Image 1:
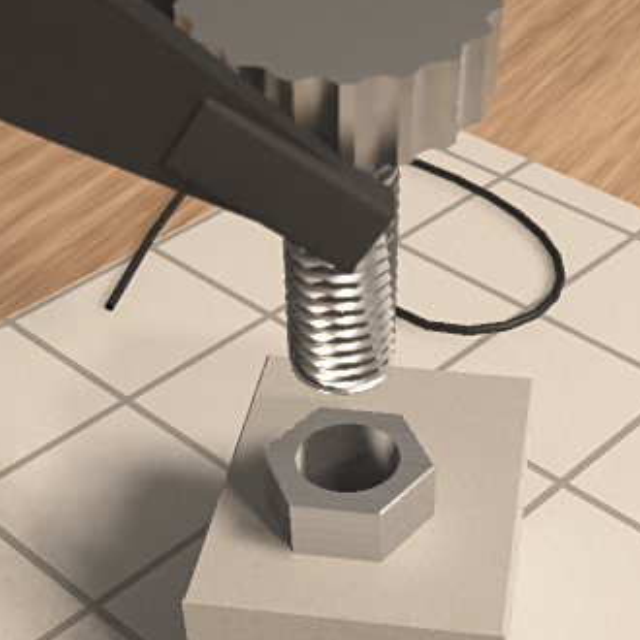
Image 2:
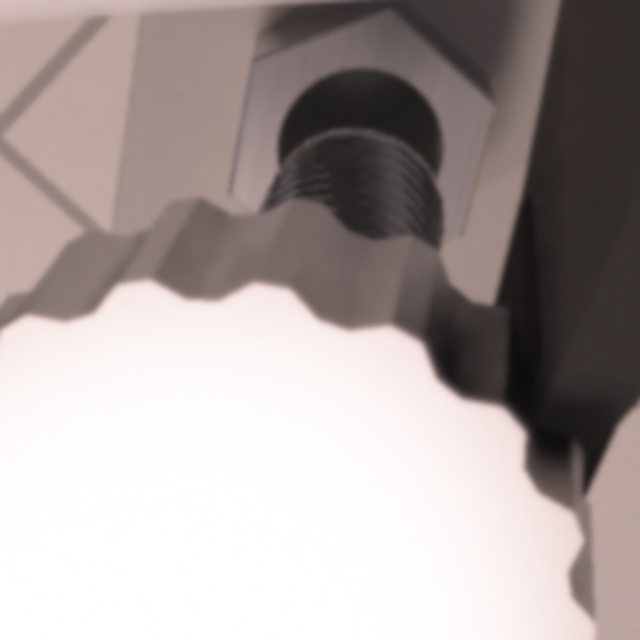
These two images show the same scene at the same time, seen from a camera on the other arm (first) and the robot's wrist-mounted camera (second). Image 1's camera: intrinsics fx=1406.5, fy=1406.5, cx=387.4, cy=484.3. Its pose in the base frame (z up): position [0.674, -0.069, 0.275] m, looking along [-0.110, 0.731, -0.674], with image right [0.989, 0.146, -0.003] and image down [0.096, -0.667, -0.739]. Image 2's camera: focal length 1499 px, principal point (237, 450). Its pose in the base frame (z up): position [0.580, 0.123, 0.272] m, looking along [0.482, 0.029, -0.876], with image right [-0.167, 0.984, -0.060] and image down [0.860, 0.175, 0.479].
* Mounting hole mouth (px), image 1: (348, 457)
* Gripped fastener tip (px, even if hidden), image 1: (341, 360)
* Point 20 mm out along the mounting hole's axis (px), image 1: (345, 377)
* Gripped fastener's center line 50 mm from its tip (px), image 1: (339, 135)
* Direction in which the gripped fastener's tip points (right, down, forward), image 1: [-0.02, 0.65, 0.76]
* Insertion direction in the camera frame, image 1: [0.00, 0.74, 0.67]
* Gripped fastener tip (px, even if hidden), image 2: (355, 213)
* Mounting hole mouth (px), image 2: (360, 151)
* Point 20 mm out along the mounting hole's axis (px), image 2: (362, 205)
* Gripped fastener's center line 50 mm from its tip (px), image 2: (284, 431)
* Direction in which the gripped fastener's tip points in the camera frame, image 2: [0.18, -0.49, 0.85]
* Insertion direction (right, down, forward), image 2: [0.06, -0.48, 0.88]
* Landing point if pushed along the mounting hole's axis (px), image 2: (353, 145)
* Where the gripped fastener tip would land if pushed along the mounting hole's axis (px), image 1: (344, 460)

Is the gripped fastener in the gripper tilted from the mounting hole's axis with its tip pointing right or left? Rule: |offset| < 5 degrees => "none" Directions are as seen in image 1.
none

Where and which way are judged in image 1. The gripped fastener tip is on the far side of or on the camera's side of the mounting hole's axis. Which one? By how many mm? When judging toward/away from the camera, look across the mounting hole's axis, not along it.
Camera's side, 0.8 mm

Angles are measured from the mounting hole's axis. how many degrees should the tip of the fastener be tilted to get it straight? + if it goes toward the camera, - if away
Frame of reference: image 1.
+7°
